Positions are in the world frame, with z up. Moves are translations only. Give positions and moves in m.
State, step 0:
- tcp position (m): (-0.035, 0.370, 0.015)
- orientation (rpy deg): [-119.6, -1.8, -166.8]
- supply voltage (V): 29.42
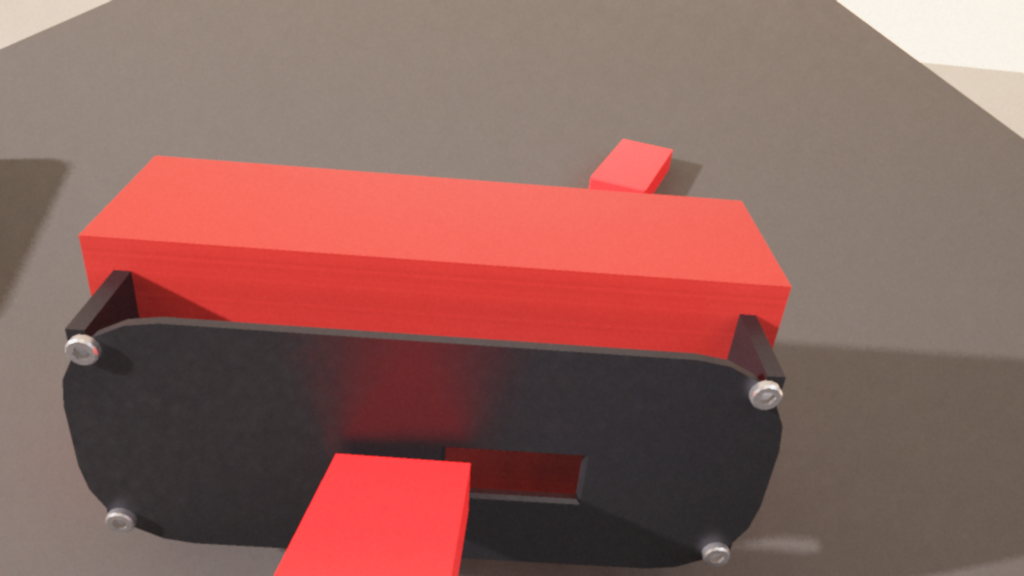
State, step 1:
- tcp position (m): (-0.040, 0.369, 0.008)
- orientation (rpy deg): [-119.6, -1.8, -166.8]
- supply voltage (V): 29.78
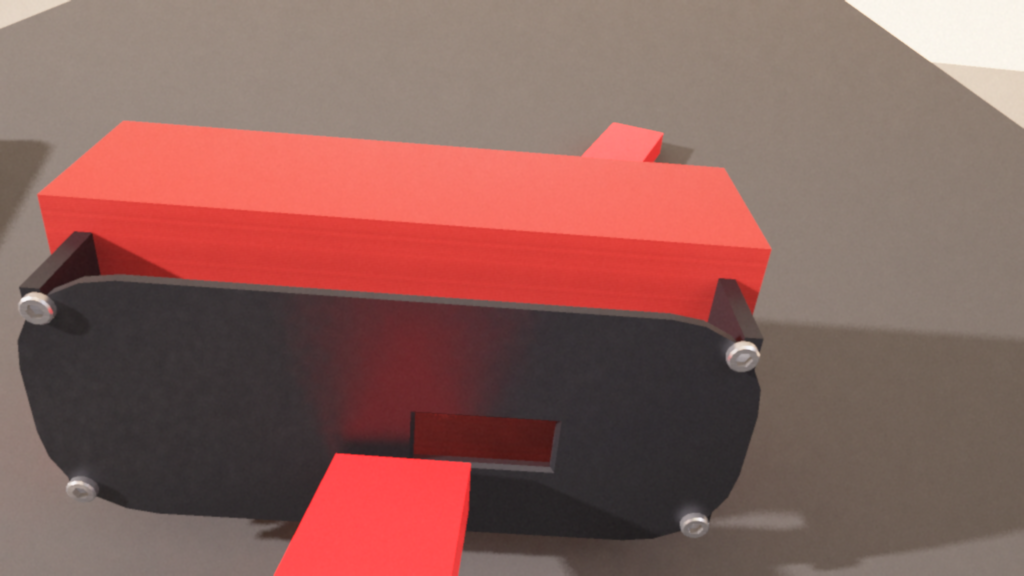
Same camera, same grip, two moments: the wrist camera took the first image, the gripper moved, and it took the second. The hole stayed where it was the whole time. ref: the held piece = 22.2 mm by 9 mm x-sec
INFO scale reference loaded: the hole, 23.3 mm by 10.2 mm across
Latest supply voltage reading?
29.78 V
